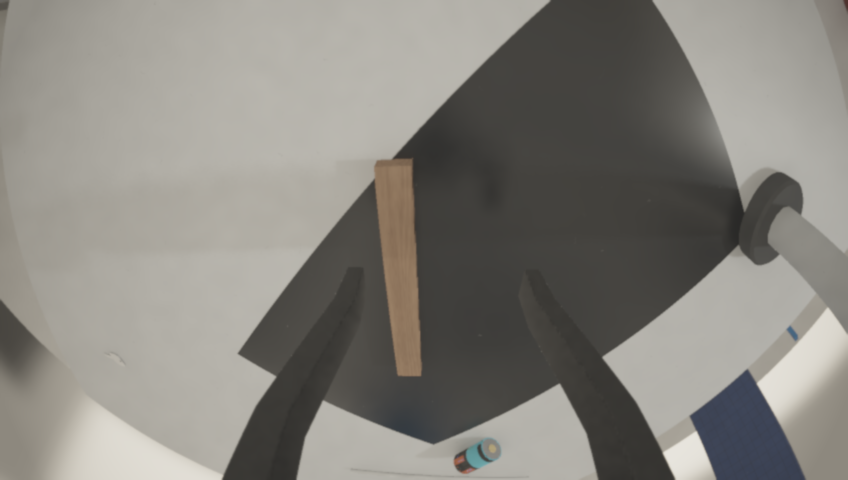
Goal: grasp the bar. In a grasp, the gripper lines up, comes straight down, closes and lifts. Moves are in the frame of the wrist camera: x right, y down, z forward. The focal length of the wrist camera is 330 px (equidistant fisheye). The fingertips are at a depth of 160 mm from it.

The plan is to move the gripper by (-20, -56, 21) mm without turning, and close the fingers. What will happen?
It's held firmly, and lifts cleanly.

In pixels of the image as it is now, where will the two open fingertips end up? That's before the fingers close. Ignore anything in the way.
(337, 178) and (475, 179)

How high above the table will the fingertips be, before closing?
3 mm

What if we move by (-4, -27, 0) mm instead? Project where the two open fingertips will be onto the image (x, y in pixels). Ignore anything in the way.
(356, 226) and (514, 229)

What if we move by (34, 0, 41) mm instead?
(432, 273) and (553, 273)

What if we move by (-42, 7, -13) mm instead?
(276, 298) and (439, 304)

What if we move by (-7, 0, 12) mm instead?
(356, 278) and (502, 280)
